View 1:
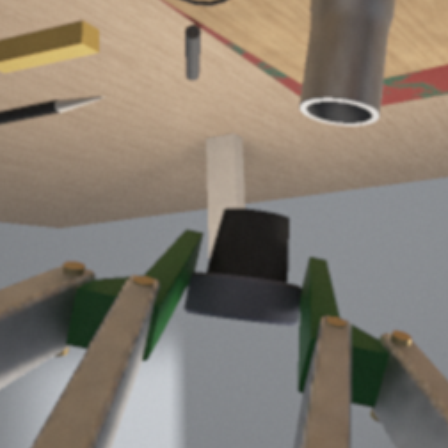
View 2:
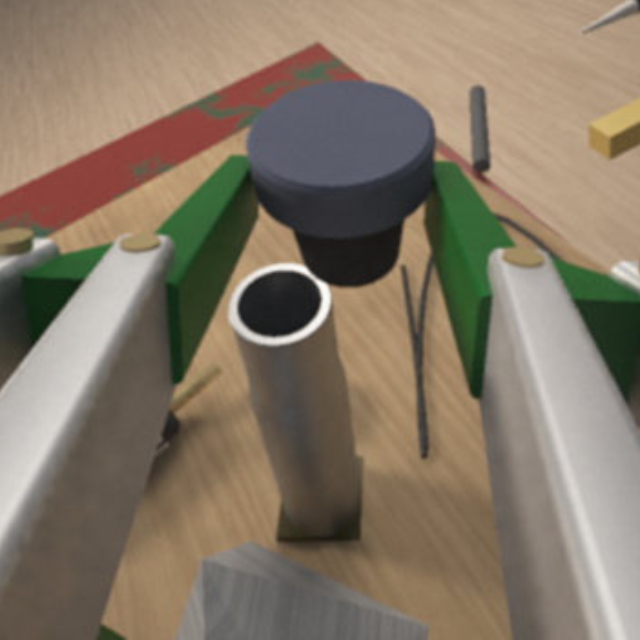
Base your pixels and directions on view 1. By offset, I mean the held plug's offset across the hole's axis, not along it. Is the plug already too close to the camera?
Yes
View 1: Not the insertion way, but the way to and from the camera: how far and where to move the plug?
23.9 mm farther from the camera
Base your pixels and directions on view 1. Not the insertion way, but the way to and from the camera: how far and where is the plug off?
23.9 mm too close to the camera
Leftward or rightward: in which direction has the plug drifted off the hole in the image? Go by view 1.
Leftward
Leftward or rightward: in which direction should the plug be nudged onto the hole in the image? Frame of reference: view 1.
Rightward
